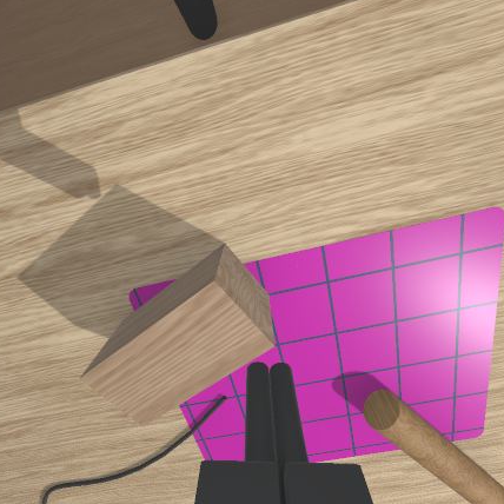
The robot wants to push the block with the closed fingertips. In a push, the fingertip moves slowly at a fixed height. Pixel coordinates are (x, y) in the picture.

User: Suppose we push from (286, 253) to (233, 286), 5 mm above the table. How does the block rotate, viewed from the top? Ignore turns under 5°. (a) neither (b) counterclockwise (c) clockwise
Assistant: a
